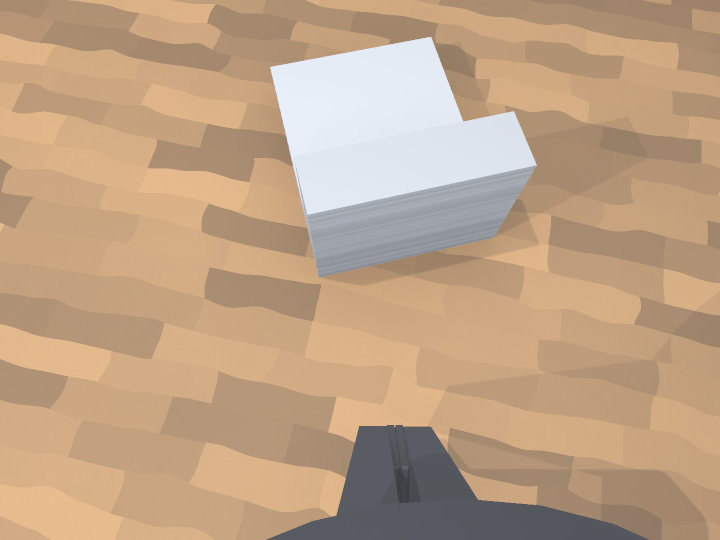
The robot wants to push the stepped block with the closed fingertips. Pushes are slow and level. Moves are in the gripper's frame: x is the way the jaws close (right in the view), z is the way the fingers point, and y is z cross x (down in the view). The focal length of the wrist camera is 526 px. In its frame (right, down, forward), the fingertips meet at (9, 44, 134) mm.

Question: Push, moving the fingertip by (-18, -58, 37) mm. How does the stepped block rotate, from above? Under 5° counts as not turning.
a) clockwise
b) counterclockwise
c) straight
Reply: a
